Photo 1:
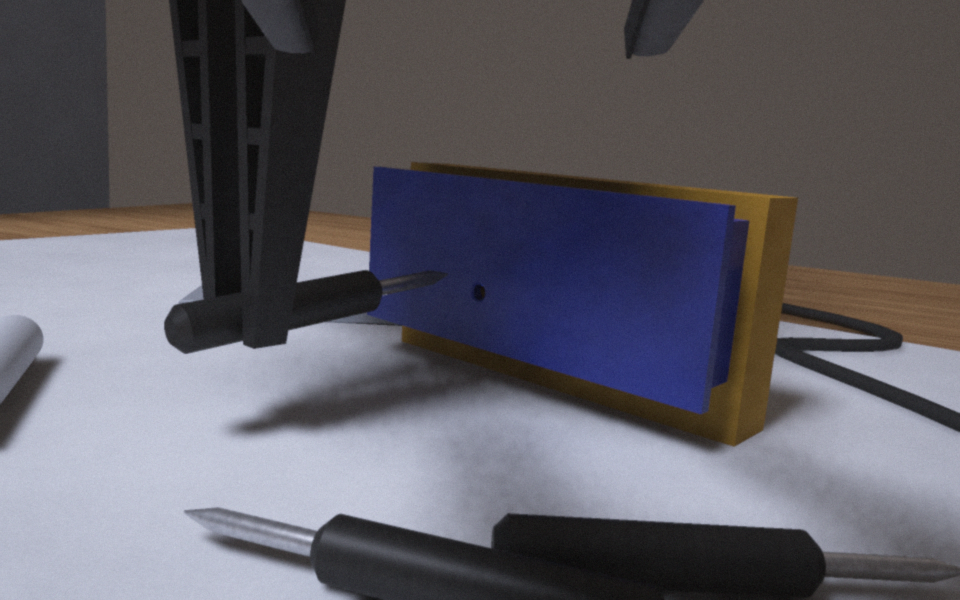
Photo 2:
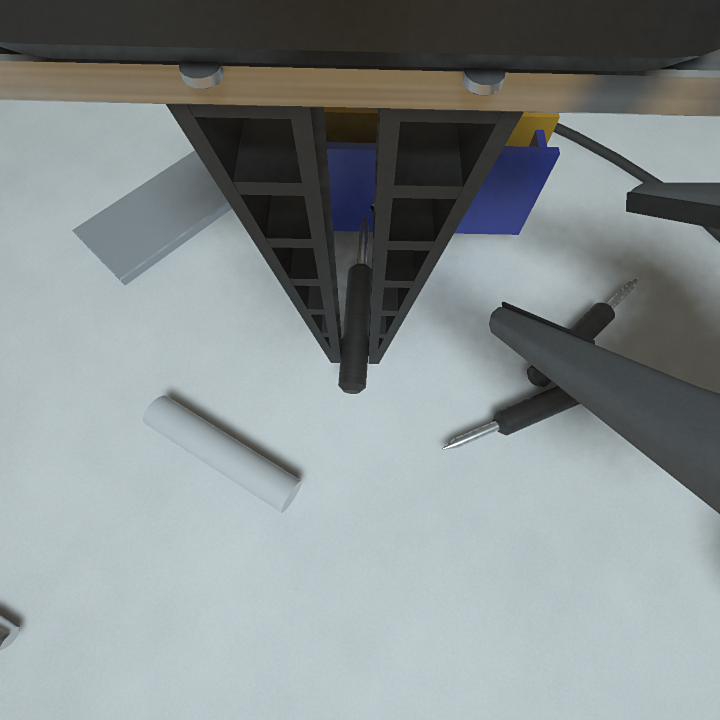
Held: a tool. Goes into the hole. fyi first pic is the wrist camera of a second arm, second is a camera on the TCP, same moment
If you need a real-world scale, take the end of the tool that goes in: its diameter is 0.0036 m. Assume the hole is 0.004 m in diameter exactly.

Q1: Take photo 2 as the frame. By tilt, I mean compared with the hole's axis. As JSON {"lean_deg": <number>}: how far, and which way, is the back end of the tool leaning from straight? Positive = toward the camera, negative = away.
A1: {"lean_deg": -5}
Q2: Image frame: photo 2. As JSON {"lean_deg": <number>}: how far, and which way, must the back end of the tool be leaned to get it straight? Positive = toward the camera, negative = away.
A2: {"lean_deg": 5}
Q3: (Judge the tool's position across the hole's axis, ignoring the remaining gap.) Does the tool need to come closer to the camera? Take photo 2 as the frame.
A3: No.
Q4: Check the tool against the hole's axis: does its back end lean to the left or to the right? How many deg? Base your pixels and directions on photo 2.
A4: 3° left
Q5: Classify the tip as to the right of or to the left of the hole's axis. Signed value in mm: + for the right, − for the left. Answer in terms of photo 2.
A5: -3.8
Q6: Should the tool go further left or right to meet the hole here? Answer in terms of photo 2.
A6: right
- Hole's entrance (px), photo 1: (478, 292)
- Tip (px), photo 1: (447, 274)
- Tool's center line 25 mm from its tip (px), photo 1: (366, 291)
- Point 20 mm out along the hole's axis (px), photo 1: (421, 300)
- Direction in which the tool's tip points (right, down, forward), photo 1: [0.70, -0.17, 0.69]
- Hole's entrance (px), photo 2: (375, 208)
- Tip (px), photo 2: (365, 215)
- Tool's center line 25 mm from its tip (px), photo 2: (360, 273)
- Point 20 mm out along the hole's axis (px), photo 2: (374, 249)
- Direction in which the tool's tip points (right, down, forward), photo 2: [0.07, -0.95, 0.30]
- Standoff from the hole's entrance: 7.5 mm
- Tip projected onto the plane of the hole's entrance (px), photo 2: (365, 200)
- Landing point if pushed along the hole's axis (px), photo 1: (468, 271)
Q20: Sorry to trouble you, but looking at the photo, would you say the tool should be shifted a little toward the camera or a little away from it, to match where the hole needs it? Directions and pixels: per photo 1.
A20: toward
